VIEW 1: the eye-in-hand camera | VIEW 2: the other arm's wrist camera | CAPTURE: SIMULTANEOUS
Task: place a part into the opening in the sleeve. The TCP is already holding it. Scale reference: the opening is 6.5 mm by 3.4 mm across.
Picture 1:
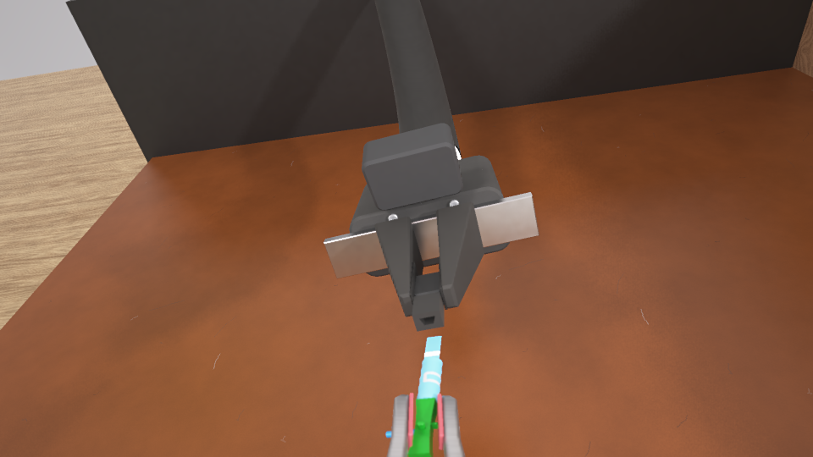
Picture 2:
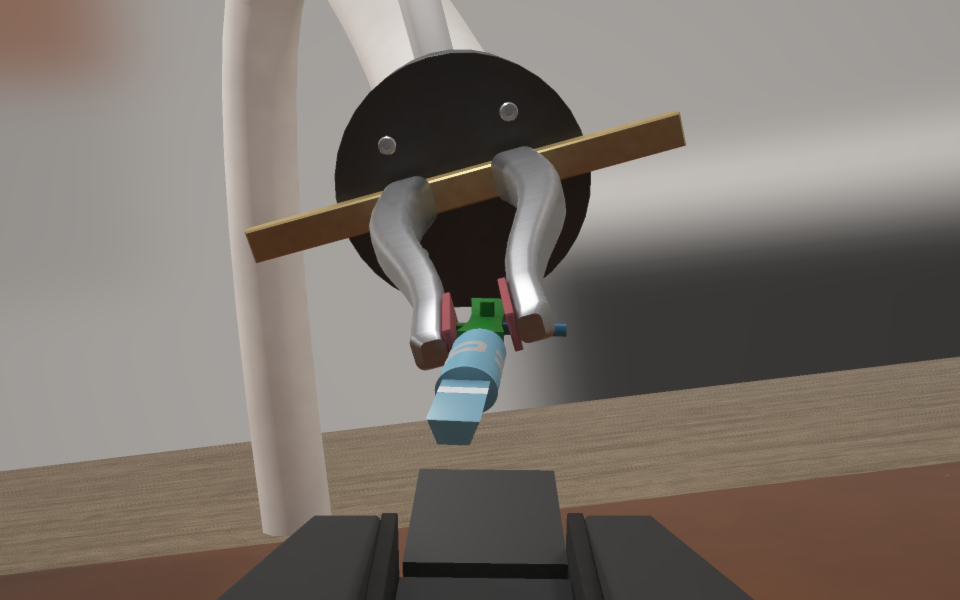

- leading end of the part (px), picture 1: [435, 339]
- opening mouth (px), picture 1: [428, 320]
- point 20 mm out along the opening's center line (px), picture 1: [426, 352]
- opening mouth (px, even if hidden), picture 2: [486, 512]
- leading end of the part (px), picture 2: [452, 433]
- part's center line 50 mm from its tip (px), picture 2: [490, 315]
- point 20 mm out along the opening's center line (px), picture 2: [488, 419]
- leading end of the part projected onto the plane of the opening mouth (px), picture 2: [445, 502]
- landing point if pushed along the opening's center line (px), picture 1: [435, 317]
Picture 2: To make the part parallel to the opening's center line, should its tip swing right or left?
right
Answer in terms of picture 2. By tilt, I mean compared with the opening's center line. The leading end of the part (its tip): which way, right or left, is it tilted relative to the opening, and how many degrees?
Left, 4°
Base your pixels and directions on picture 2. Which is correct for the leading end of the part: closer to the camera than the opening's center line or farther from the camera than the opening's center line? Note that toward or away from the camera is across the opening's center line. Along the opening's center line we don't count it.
closer
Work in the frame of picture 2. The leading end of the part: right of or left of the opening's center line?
left
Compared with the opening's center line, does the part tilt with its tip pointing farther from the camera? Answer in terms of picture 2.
no
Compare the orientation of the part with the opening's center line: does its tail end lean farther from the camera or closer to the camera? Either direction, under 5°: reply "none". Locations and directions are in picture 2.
none
